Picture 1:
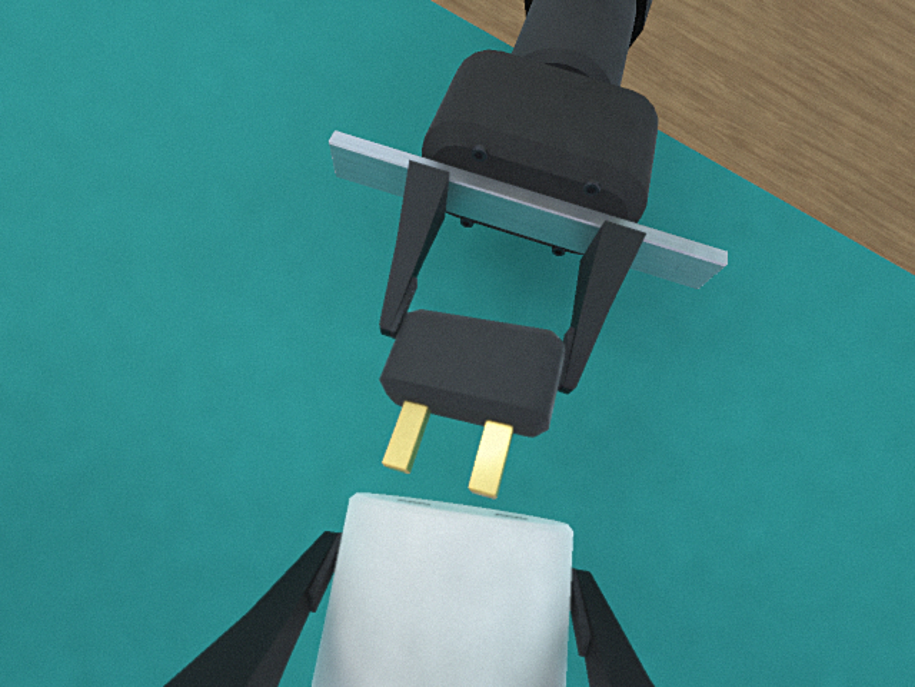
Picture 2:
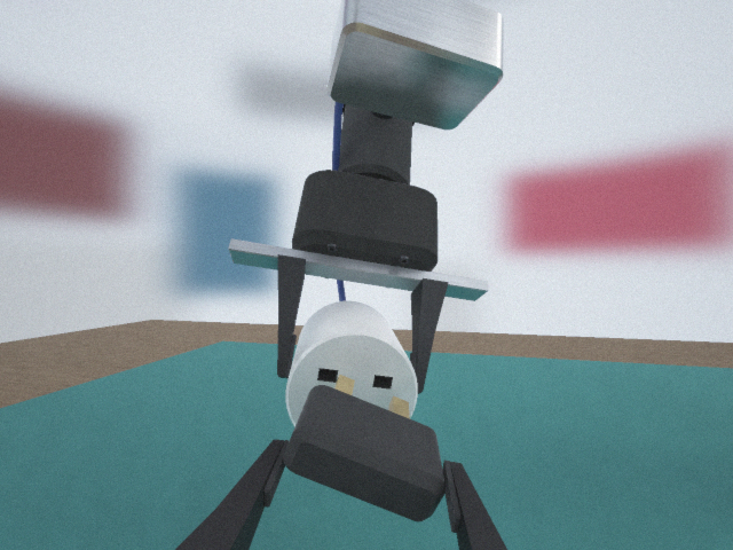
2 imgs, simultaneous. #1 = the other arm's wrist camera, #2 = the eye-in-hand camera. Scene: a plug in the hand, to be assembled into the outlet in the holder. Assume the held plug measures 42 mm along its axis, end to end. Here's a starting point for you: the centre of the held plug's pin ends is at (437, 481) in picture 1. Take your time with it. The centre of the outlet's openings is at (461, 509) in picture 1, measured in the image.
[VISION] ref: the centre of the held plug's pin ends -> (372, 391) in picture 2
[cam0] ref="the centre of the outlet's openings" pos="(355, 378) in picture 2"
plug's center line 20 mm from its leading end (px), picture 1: (461, 403)
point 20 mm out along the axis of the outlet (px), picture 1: (472, 421)
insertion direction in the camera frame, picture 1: [-0.14, 0.94, -0.32]
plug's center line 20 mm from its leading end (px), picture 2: (368, 426)
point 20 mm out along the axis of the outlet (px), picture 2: (359, 405)
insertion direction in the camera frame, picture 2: [-0.10, -0.15, 0.98]
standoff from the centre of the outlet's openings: 5 mm
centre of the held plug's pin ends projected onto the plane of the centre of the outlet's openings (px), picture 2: (370, 385)
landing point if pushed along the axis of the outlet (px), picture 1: (434, 504)

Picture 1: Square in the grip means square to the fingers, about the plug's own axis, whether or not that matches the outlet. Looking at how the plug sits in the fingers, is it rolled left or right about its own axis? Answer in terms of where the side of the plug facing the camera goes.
left

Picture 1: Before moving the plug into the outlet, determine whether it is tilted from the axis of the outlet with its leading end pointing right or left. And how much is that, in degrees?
9° left

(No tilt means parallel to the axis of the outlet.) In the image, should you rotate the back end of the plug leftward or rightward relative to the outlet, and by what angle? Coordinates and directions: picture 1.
Leftward, 9°

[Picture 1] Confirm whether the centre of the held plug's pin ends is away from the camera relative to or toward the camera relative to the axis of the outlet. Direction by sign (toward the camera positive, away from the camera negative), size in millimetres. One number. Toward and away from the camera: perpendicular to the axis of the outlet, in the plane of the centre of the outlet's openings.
-2

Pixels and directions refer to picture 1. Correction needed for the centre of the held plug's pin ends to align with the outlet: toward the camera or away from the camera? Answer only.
toward

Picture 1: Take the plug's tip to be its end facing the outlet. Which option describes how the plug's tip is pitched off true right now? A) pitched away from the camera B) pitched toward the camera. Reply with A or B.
B

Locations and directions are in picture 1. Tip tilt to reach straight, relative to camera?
7° away from the camera.

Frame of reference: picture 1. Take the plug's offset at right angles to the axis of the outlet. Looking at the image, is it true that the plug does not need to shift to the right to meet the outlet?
No

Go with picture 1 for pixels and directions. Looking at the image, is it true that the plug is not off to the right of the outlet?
Yes

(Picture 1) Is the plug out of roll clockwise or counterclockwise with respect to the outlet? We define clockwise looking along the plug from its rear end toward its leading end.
clockwise
